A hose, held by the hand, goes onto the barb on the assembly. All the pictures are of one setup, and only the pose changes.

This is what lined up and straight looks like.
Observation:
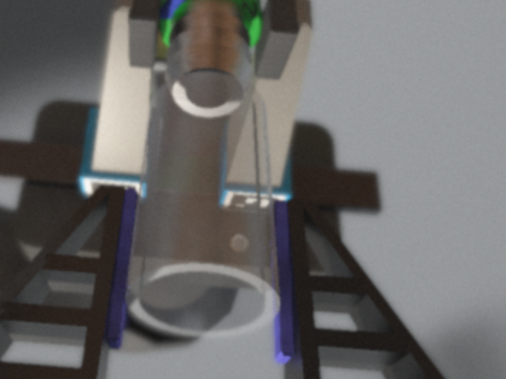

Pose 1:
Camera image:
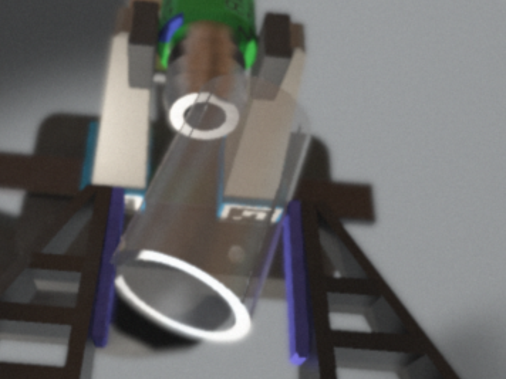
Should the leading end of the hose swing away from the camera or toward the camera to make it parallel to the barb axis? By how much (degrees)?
0 deg
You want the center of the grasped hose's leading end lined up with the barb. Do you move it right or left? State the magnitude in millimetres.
left, 7.9 mm
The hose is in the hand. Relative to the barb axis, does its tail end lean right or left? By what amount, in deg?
left, 19 deg
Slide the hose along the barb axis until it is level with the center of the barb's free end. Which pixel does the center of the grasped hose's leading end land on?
(251, 94)
